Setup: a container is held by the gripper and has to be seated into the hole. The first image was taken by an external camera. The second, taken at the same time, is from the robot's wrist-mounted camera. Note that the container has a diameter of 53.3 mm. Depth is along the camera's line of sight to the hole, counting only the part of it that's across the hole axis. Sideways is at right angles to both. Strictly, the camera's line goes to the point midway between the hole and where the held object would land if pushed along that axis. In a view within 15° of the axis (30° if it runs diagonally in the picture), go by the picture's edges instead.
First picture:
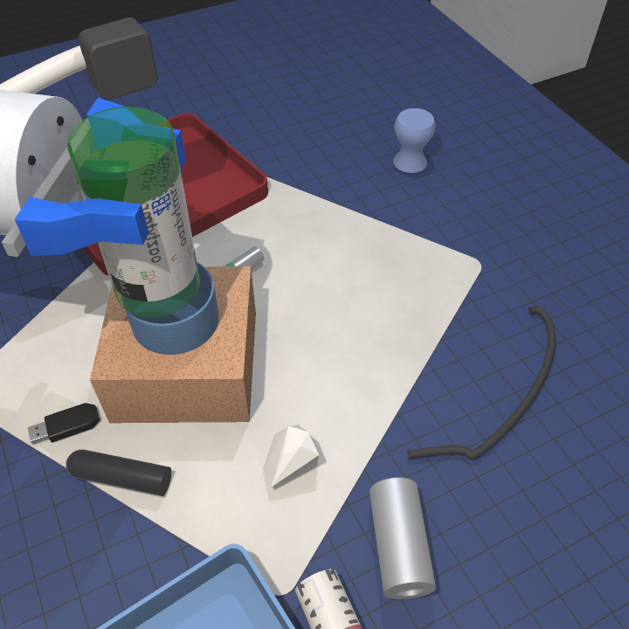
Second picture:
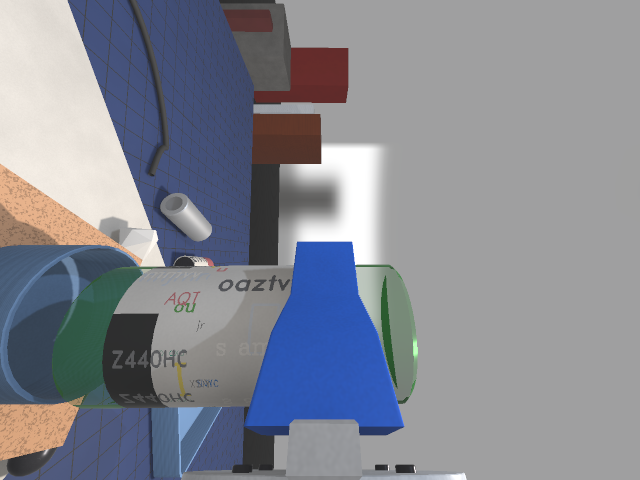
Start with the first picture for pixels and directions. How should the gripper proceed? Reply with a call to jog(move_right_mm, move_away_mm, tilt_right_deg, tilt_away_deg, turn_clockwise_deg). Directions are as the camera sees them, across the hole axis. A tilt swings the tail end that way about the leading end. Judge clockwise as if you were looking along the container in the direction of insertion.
jog(5.7, 2.8, -1, 0, 0)
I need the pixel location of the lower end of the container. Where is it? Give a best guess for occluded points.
[157, 286]
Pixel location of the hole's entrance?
[167, 289]
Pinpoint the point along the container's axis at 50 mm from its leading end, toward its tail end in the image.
[143, 230]
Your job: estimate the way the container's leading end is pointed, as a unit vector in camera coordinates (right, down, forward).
[-0.01, 0.63, 0.78]
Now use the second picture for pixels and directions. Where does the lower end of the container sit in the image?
[117, 330]
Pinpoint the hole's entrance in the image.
[96, 316]
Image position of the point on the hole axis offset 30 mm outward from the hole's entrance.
[169, 317]
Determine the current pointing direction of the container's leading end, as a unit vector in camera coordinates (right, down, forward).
[-1.00, 0.01, -0.01]
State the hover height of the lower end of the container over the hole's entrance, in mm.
7.4 mm
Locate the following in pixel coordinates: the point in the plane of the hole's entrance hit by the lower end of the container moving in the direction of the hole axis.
[99, 330]
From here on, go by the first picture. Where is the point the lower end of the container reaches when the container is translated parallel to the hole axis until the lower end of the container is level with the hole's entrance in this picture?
[159, 294]
